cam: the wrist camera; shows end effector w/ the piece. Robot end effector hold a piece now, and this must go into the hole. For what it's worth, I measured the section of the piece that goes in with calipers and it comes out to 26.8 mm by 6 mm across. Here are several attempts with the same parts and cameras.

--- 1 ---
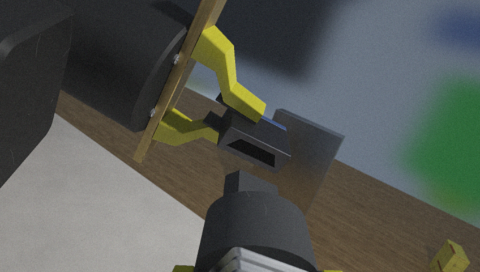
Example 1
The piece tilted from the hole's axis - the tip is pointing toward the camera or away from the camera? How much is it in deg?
Away, 0.1°
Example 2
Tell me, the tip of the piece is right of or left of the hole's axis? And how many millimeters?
0 mm
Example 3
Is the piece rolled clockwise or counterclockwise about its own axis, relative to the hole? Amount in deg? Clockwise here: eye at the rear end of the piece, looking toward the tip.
0.0°
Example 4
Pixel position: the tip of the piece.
(255, 181)
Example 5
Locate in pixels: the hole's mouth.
(254, 152)
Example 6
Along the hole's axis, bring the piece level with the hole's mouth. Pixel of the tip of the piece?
(254, 151)
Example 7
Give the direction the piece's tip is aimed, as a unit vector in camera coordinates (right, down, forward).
[0.04, -0.58, 0.82]

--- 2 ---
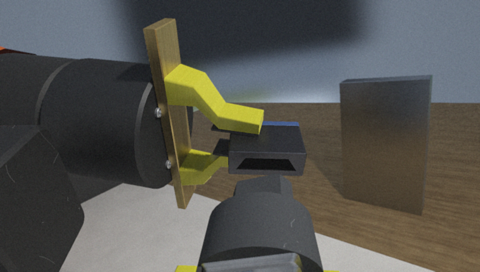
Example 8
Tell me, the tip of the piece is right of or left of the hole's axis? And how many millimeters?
Left, 3 mm
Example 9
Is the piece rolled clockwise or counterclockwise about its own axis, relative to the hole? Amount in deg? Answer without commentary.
Counterclockwise, 19.1°
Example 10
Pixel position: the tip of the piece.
(259, 181)
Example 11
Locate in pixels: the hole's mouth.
(266, 164)
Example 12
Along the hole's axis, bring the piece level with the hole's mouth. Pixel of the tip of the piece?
(259, 164)
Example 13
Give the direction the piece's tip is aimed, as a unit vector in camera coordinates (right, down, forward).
[0.07, -0.58, 0.81]

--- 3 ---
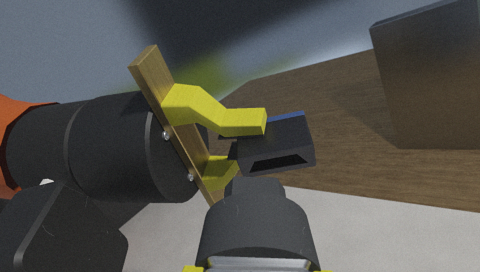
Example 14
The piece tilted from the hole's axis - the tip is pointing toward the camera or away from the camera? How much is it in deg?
Away, 5.4°
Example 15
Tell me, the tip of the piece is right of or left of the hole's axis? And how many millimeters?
Left, 11 mm
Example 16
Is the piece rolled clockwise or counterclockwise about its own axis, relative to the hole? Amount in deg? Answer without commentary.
Clockwise, 16.0°
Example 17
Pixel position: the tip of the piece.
(255, 181)
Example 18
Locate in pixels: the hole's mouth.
(276, 163)
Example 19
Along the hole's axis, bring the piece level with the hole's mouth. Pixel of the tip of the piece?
(254, 161)
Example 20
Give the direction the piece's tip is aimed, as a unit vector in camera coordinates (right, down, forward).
[0.03, -0.58, 0.81]

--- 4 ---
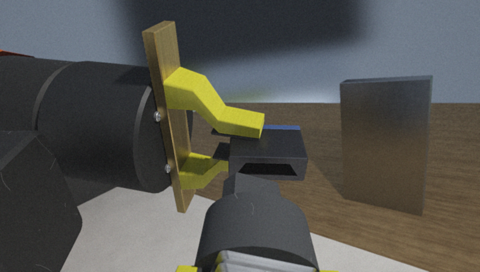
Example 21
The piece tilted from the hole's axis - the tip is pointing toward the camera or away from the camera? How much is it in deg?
0.0°
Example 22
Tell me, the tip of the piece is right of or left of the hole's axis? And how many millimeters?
Left, 6 mm
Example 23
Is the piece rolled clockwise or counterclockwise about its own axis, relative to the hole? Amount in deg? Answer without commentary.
Clockwise, 16.6°
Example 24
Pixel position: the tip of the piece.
(254, 181)
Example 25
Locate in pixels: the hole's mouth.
(267, 169)
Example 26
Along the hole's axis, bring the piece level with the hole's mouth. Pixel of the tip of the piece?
(254, 168)
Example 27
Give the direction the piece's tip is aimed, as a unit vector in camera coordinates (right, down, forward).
[0.03, -0.58, 0.81]

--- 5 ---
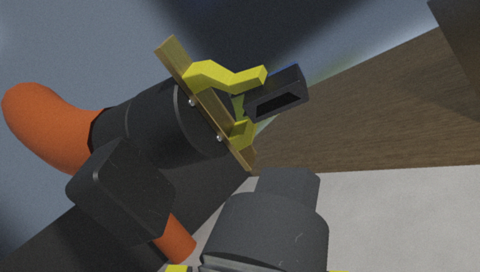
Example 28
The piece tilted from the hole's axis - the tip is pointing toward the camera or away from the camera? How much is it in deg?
Toward, 7.8°
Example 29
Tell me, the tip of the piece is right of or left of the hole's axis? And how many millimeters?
Right, 5 mm
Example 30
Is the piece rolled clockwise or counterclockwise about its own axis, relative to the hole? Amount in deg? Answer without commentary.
Clockwise, 9.5°
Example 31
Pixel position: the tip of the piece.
(286, 171)
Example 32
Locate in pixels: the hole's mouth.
(275, 103)
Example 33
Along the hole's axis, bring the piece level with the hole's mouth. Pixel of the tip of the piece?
(283, 102)
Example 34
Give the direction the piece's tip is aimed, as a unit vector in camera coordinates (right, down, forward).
[0.32, -0.70, 0.64]

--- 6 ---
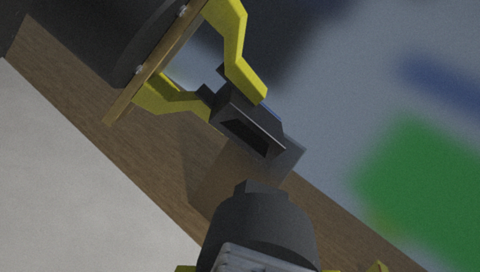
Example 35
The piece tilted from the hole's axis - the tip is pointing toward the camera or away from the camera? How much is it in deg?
Away, 6.1°
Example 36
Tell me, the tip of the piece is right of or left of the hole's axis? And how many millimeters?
Right, 7 mm
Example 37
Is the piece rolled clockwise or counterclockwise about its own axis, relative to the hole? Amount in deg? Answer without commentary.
Counterclockwise, 25.2°
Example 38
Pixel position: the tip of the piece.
(265, 189)
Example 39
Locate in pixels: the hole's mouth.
(248, 136)
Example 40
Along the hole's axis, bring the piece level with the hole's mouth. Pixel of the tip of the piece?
(264, 167)
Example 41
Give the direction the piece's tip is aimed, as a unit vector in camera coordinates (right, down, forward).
[0.13, -0.49, 0.86]
